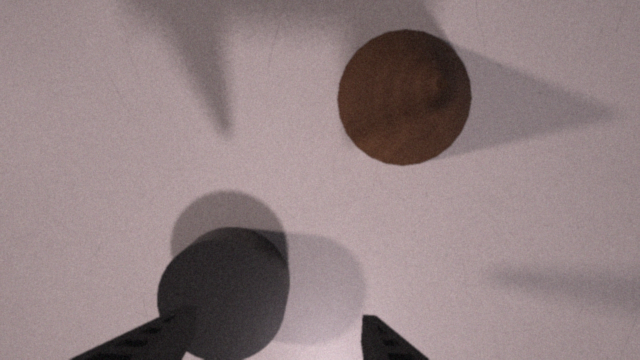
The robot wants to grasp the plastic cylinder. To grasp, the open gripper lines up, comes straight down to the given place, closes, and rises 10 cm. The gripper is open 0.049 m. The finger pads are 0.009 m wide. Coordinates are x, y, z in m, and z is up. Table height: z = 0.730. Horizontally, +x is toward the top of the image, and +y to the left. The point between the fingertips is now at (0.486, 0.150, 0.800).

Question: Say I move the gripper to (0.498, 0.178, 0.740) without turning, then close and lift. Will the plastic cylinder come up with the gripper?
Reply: No.

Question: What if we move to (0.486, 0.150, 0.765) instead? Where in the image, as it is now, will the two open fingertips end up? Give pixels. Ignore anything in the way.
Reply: (226, 275) and (352, 282)

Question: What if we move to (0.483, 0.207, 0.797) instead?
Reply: (14, 325) and (173, 333)

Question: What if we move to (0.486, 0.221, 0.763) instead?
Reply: (47, 273) and (172, 280)
